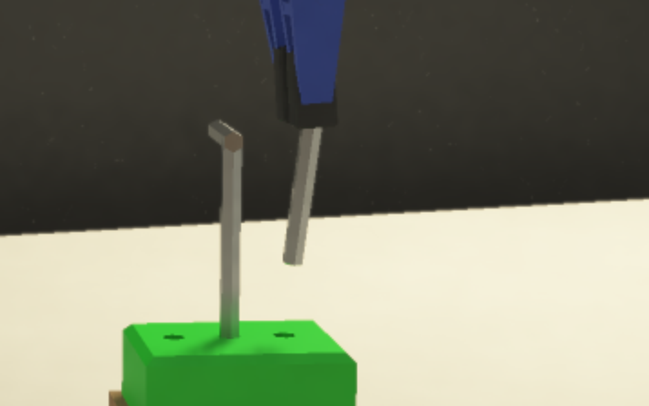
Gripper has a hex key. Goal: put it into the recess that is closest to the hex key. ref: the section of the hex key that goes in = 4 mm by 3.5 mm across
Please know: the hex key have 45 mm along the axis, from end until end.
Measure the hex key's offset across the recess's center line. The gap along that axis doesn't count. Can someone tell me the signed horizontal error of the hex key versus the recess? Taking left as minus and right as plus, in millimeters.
+1.2 mm
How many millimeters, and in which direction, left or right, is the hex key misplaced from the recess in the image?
1.2 mm, right
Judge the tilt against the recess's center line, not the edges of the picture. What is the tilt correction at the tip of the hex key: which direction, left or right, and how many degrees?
Right, 7°
